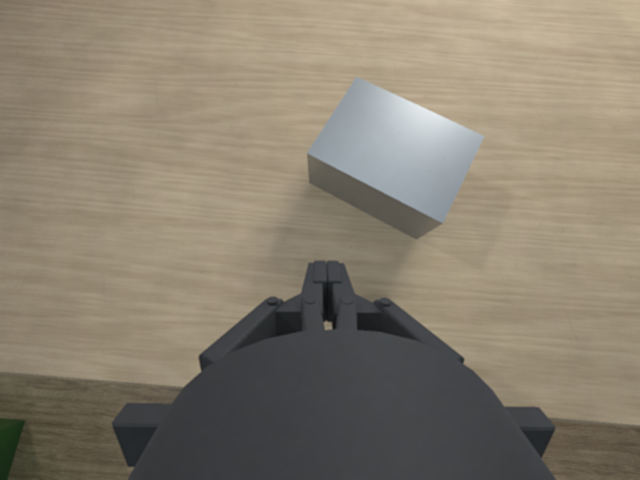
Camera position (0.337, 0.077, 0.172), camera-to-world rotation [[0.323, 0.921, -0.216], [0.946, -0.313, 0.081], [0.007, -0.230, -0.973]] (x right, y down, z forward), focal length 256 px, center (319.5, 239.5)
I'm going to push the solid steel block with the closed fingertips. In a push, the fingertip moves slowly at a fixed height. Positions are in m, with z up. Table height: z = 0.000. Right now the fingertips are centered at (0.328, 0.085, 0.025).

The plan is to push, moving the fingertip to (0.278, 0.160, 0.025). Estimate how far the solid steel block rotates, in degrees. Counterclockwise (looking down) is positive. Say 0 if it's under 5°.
35

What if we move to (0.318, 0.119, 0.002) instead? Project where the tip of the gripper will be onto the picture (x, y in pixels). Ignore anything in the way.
(367, 251)

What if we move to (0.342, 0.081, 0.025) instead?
(326, 307)
